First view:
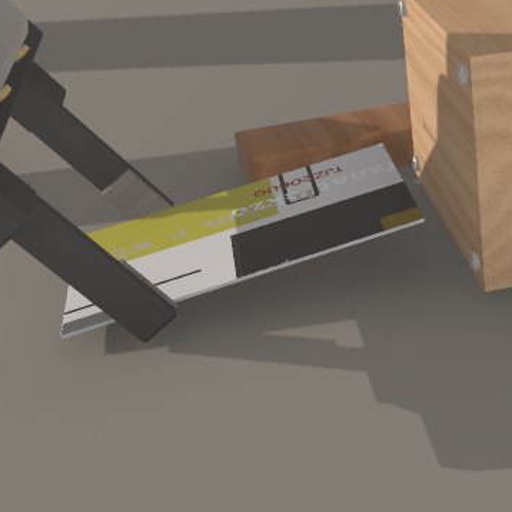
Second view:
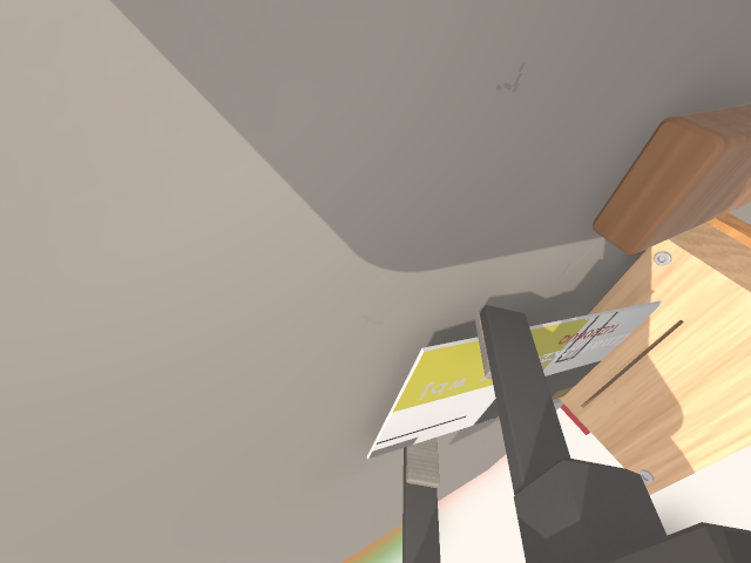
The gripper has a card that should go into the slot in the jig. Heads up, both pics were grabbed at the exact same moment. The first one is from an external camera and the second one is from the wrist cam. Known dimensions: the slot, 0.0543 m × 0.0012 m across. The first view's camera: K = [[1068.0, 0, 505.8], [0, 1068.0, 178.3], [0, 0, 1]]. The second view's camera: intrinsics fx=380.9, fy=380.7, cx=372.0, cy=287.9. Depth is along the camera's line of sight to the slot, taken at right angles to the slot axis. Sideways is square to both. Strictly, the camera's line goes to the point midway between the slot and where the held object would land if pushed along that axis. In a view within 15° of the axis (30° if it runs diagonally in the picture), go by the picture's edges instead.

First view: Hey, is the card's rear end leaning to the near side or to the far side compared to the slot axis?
far side

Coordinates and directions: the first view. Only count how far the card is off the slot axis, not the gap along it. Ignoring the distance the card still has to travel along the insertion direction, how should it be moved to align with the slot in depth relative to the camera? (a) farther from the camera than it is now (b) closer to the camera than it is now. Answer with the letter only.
b

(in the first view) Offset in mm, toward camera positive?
-8.2 mm

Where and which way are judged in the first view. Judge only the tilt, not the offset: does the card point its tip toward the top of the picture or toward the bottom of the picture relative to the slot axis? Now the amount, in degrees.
8.6° up

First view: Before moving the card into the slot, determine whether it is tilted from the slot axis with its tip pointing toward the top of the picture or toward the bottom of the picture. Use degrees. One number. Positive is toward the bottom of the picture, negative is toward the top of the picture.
-8.6
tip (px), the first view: (402, 178)
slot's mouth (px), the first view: (445, 157)
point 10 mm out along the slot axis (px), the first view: (407, 163)
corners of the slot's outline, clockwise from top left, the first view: (423, 123), (471, 193), (472, 198), (424, 127)
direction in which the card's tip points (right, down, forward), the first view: [0.94, -0.30, 0.18]
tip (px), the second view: (606, 354)
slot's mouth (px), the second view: (625, 369)
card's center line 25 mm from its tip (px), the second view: (556, 368)
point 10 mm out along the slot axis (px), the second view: (611, 378)
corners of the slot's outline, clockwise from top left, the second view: (582, 404), (677, 321), (681, 324), (584, 406)
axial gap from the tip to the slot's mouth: 10.7 mm
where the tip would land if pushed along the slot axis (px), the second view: (621, 345)
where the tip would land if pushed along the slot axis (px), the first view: (442, 172)

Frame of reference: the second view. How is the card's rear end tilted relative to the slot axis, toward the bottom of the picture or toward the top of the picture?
up

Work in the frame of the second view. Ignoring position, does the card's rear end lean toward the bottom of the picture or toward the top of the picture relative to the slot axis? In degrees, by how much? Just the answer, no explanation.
9.0° up

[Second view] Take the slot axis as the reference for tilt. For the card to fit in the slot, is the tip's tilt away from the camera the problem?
No
